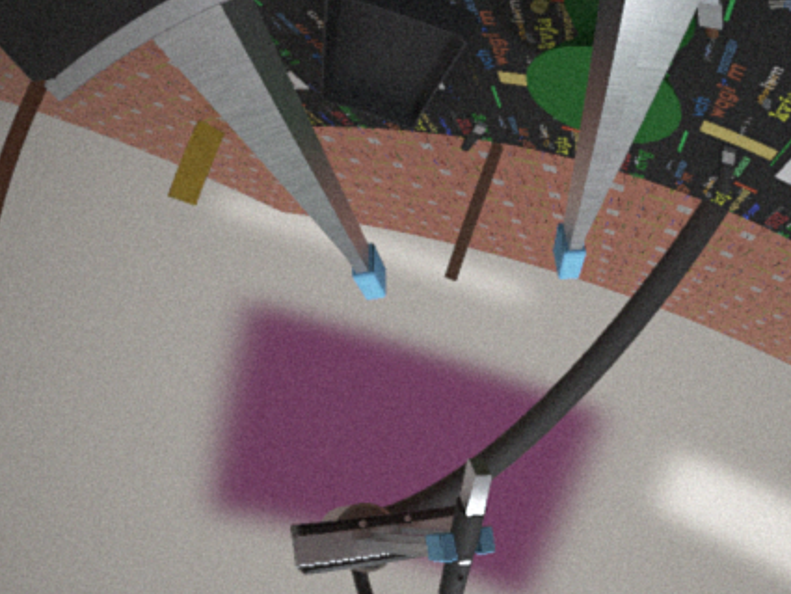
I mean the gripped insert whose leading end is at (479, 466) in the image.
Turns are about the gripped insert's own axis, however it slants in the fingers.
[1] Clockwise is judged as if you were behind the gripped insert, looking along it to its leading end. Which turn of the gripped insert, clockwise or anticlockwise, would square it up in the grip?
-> clockwise

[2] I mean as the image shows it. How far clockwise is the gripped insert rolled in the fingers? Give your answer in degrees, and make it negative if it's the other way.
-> 13.0
